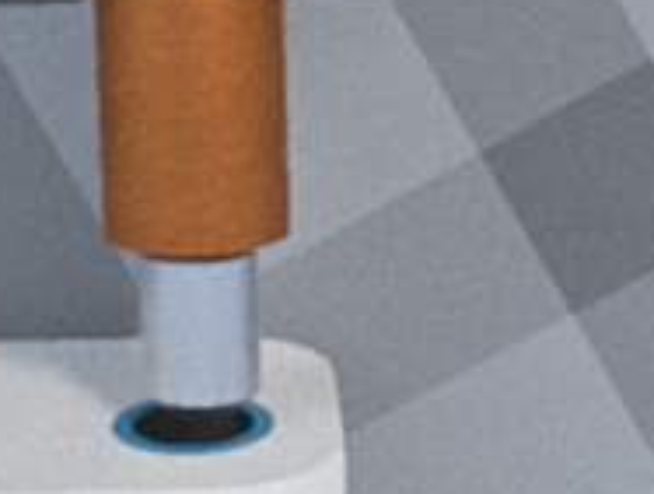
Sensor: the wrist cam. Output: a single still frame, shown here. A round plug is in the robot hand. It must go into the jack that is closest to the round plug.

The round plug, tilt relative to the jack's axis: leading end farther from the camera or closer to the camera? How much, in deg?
Closer, 1 deg
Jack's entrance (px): x=192, y=423
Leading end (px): x=202, y=403
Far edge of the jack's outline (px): x=191, y=401
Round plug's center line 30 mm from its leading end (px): x=189, y=30
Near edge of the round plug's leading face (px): x=203, y=417
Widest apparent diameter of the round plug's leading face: 82 px
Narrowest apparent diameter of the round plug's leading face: 27 px
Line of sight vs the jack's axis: 69 deg
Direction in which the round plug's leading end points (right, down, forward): [0.04, 0.99, 0.12]
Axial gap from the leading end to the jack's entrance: 1.7 mm
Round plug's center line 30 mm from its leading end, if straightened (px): x=186, y=31
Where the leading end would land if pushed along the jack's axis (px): x=203, y=423
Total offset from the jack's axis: 0.9 mm
